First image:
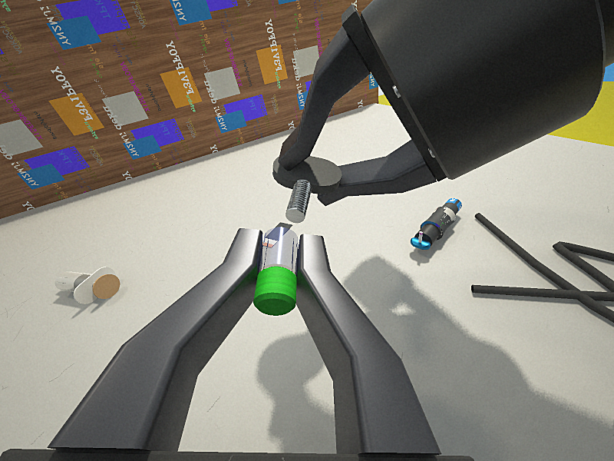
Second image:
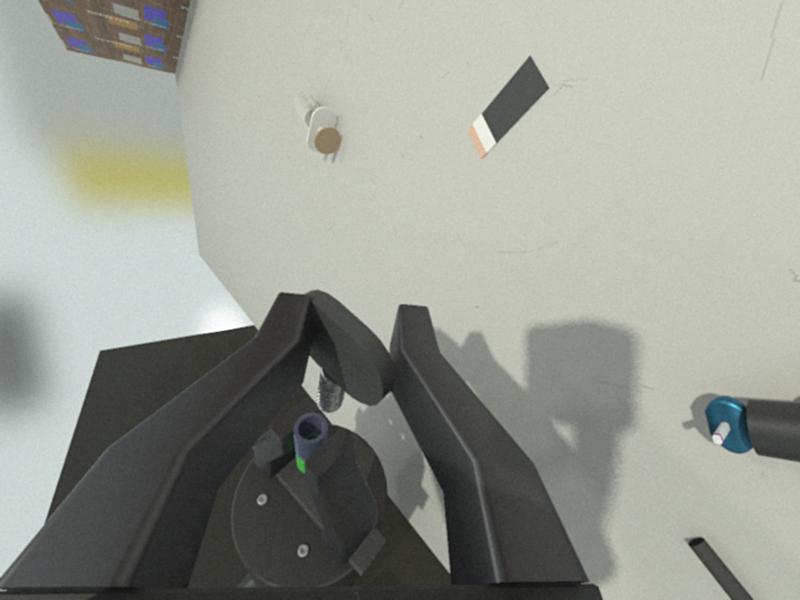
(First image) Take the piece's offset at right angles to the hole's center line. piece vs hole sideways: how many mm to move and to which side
5.4 mm, left

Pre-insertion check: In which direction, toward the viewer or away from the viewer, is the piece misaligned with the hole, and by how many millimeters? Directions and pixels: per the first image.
Away from the viewer, 5.1 mm

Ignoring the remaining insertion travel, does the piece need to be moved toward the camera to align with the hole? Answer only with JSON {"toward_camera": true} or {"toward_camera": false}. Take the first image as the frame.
{"toward_camera": true}

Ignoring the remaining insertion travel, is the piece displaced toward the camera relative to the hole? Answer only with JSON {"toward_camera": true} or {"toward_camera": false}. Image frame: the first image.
{"toward_camera": false}

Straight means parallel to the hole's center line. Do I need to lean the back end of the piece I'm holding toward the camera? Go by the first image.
No.

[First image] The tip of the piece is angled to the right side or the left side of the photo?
It is angled to the left side.

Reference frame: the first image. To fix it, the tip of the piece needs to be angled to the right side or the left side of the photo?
It needs to be angled to the right side.
